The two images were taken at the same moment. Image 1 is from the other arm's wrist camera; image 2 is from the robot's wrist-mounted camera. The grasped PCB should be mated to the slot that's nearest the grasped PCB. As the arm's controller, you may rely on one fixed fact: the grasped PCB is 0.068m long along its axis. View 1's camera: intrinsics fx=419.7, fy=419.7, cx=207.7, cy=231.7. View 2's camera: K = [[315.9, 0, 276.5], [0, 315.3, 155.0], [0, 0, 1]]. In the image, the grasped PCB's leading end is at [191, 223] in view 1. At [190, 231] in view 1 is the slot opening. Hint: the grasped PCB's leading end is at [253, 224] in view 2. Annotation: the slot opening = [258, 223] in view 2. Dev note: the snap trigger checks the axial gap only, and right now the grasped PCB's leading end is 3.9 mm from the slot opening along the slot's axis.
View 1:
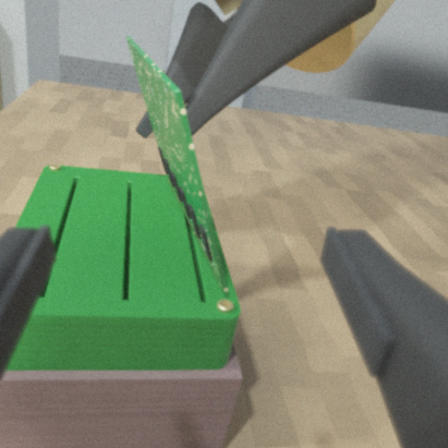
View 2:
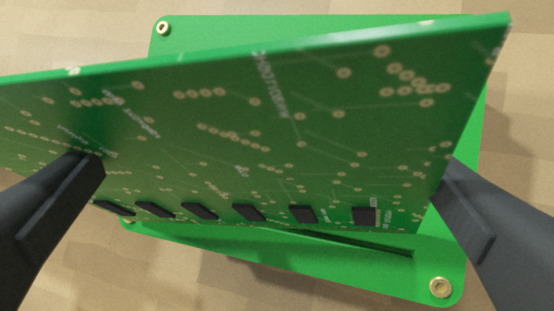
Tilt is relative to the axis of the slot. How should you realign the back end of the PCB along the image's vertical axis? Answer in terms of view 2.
Tilt it down

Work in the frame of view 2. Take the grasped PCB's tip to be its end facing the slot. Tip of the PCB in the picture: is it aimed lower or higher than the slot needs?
lower

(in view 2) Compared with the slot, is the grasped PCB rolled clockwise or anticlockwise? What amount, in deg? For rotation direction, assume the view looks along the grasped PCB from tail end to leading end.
anticlockwise, 8.7°

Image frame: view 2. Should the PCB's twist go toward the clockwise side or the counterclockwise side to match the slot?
clockwise
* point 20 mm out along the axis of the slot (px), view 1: [197, 188]
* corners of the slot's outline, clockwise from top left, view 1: [179, 187], [183, 187], [206, 298], [200, 298]
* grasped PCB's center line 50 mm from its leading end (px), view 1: [160, 109]
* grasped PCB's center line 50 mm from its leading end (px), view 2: [157, 144]
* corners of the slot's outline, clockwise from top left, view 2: [144, 196], [406, 250], [406, 257], [143, 202]
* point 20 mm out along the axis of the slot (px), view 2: [231, 231]
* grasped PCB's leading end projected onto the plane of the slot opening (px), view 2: [258, 223]
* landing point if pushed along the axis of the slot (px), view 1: [190, 231]

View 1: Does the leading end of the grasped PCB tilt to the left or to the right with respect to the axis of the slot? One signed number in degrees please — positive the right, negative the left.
20.1

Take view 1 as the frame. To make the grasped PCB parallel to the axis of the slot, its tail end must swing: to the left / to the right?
right
